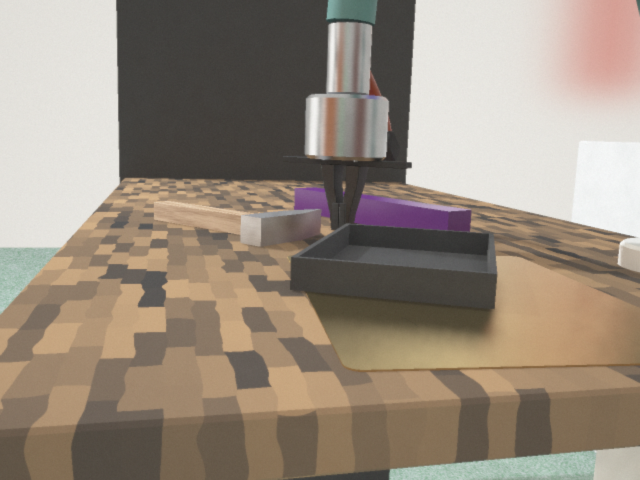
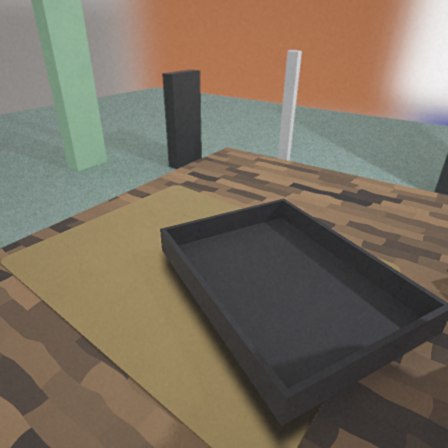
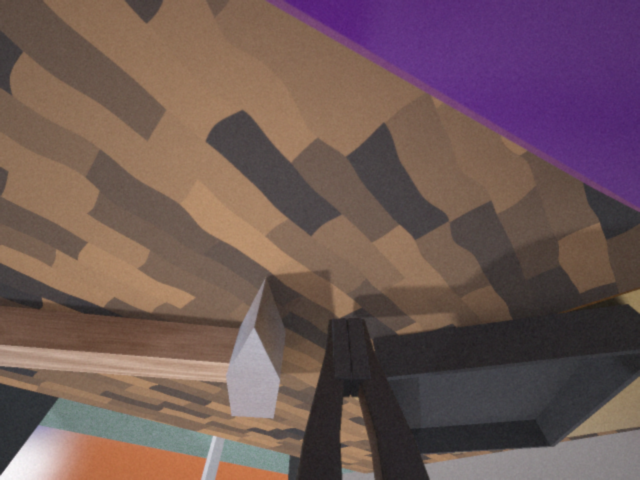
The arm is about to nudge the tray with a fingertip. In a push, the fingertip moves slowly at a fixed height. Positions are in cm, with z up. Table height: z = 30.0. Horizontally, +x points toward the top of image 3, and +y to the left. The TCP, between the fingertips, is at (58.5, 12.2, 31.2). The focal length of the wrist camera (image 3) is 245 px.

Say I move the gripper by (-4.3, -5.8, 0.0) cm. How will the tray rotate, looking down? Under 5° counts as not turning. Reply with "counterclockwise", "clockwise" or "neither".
neither

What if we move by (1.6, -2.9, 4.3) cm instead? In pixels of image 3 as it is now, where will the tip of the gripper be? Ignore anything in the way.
(450, 421)
